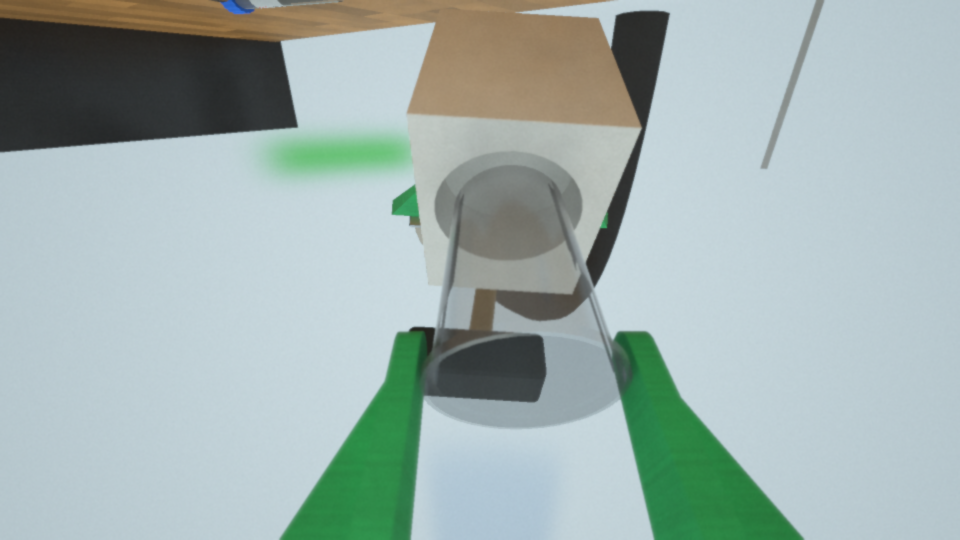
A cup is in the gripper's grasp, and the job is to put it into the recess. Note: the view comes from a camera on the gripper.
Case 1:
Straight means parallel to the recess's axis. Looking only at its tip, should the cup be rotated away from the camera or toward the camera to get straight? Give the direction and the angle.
Toward the camera, 5°
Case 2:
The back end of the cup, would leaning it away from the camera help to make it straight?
Yes
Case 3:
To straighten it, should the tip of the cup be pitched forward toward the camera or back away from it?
The tip should be pitched forward toward the camera.
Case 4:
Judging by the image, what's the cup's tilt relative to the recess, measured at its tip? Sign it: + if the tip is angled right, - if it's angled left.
-3°
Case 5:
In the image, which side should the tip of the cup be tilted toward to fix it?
Right
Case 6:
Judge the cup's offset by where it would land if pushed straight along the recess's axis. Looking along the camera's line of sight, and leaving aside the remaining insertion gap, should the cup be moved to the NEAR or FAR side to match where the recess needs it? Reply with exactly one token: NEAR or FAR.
FAR
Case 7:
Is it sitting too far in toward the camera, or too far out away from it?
Too far in toward the camera
